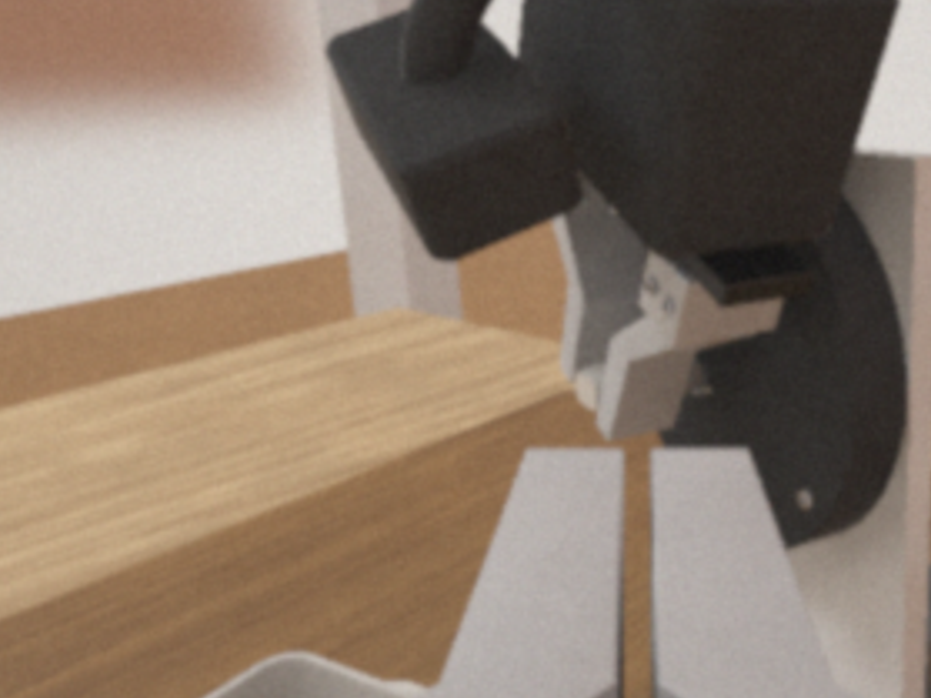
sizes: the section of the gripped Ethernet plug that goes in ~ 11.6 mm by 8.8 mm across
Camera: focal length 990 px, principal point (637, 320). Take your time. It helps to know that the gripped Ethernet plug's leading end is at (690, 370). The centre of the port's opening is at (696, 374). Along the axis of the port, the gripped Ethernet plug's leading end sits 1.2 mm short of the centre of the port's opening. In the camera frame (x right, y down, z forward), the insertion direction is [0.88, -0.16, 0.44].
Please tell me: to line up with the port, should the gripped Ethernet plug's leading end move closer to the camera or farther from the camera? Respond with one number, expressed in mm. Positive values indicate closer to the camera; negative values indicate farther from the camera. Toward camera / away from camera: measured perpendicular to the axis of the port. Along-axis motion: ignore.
1.3
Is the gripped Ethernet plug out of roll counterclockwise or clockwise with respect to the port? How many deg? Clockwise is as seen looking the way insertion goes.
Can't tell exactly from this view: somewhere between 10° clockwise and 30° counterclockwise. I'd look again from closer, or from another side.
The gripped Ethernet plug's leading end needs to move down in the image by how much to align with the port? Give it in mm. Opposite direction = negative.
1.6
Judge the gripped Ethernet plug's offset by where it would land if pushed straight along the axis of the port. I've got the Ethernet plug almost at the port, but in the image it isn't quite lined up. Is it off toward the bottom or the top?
top
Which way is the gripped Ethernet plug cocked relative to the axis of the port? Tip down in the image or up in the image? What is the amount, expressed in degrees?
Down, 1°
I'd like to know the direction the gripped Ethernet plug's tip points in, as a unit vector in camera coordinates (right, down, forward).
[0.88, -0.15, 0.45]
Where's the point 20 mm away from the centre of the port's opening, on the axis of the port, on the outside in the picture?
(636, 387)
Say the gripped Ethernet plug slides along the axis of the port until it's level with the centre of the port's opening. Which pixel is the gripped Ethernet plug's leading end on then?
(693, 369)
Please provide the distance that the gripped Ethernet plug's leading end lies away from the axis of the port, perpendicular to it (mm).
2.0 mm
